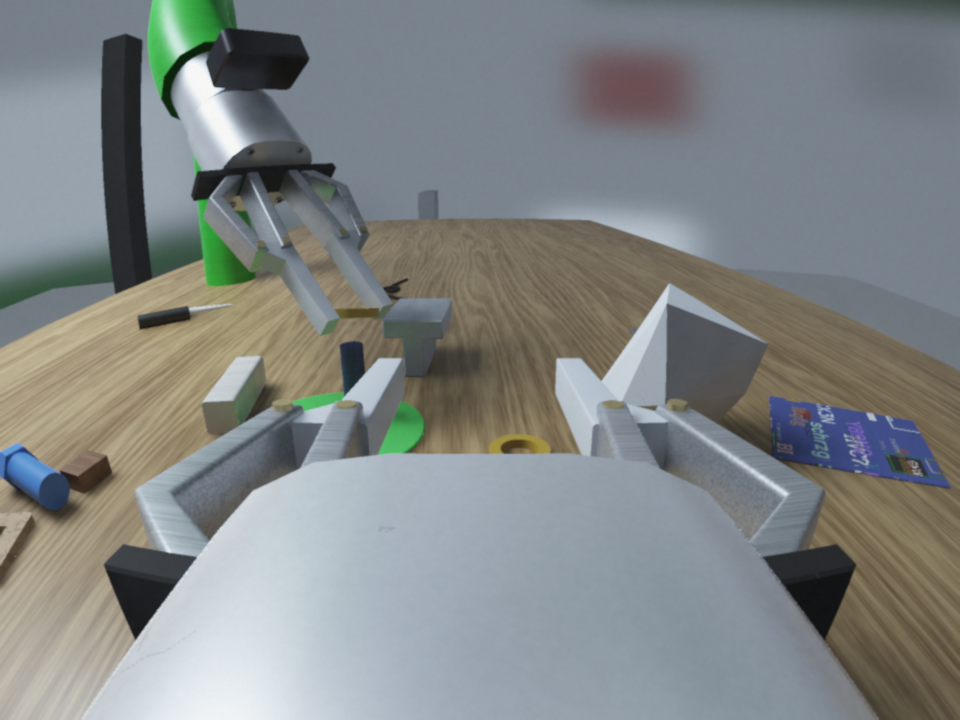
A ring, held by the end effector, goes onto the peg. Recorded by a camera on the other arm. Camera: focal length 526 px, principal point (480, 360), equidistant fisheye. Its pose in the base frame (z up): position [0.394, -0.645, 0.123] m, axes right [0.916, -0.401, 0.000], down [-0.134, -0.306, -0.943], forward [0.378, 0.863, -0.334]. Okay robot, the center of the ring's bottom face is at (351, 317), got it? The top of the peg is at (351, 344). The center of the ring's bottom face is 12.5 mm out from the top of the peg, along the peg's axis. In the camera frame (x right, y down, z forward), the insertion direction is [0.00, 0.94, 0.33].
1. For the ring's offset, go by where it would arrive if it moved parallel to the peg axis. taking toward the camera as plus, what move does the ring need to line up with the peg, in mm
+6.3 mm

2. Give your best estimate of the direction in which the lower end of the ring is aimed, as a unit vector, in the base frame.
[-0.09, -0.22, -0.97]

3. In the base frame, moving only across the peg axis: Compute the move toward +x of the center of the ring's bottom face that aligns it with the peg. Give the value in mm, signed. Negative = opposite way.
-2.4

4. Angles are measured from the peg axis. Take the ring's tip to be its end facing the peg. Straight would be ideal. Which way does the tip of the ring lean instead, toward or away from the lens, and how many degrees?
Toward the lens, 13.2°

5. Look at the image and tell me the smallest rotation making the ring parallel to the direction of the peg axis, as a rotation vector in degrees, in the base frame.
[12, -5, 0]

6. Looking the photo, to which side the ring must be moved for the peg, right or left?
Left

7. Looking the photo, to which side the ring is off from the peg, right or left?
Right

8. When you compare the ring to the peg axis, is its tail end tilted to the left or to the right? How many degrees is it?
right, 3.1°

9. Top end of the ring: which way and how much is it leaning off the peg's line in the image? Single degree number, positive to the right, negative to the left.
3.1°

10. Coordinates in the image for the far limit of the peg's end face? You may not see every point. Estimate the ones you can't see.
(351, 341)

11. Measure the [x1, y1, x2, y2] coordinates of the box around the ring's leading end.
[324, 316, 379, 318]

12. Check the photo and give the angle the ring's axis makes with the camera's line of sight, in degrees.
88.8°

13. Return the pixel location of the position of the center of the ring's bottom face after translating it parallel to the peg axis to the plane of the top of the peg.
(353, 341)
